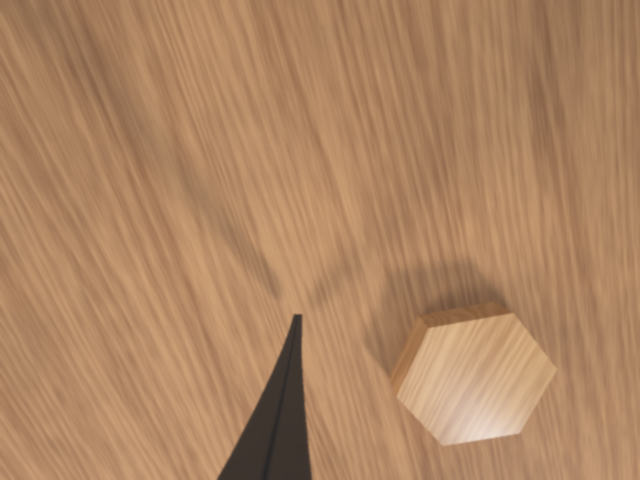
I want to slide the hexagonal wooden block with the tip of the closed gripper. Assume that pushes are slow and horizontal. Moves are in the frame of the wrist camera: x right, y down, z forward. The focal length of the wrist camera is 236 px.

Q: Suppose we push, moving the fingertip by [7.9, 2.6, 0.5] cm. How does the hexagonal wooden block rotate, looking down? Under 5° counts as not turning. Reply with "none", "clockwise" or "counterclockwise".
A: none

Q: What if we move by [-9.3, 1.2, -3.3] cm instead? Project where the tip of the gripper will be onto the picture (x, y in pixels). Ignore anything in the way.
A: [45, 384]

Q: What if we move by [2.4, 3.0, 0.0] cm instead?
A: [344, 380]
